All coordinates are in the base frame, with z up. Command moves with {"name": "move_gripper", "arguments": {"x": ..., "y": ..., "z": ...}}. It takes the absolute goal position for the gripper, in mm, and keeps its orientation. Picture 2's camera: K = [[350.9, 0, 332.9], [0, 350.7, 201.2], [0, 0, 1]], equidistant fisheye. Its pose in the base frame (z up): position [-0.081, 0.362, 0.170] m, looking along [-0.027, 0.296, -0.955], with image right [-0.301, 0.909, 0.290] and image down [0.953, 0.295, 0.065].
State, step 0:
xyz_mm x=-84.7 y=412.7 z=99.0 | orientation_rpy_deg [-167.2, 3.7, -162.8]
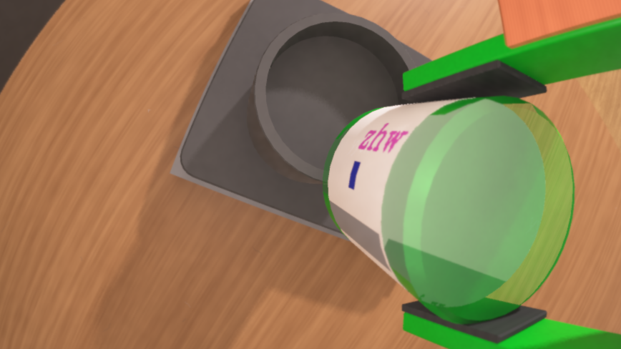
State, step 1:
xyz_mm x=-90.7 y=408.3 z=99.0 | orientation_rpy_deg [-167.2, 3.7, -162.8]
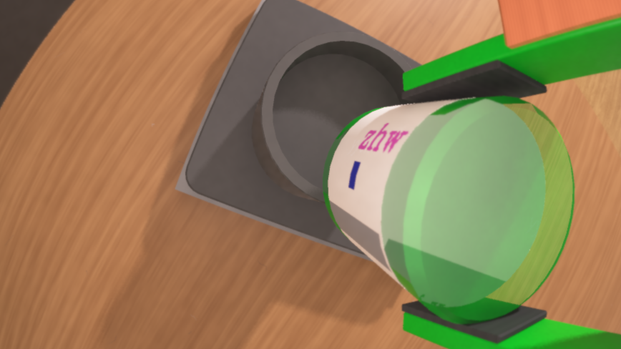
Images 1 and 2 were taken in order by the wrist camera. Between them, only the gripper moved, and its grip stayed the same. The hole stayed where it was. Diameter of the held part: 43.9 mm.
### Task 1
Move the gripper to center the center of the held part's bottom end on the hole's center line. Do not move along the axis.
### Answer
{"name": "move_gripper", "arguments": {"x": -107.7, "y": 393.7, "z": 99.0}}
